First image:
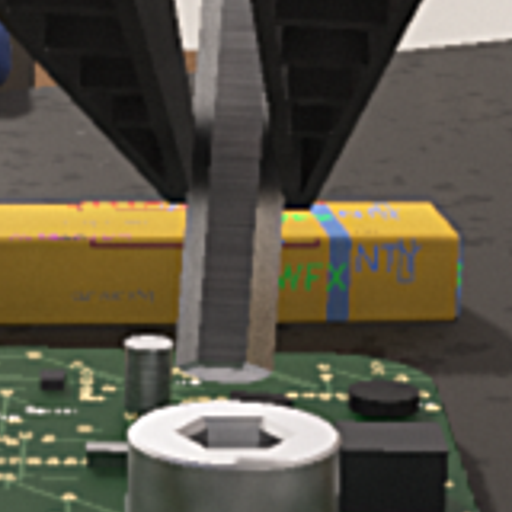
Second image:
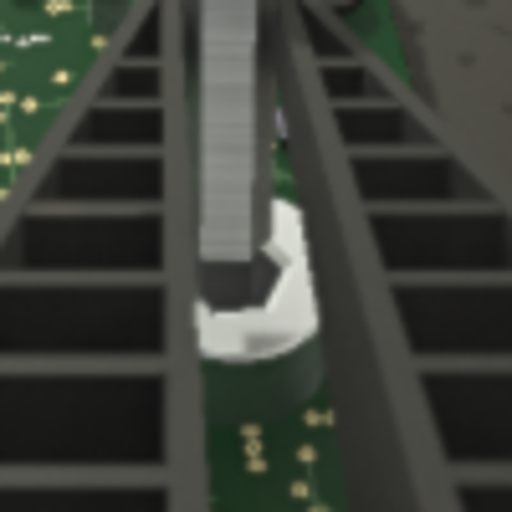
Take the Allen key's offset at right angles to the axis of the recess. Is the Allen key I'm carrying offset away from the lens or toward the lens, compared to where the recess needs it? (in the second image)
It's offset toward the lens.

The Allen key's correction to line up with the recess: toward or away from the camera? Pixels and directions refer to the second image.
Away

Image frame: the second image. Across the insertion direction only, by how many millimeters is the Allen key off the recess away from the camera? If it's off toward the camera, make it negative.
-1 mm

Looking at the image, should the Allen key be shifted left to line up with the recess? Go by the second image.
No

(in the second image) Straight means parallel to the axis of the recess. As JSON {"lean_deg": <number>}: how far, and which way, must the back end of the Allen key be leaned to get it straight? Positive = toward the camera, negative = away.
{"lean_deg": 27}

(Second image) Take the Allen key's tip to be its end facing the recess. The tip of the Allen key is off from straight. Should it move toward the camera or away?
away

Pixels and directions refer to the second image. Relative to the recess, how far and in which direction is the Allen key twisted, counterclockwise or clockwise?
It's twisted 6° clockwise.

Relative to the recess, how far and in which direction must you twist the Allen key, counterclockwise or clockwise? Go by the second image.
Twist it 6° counterclockwise.
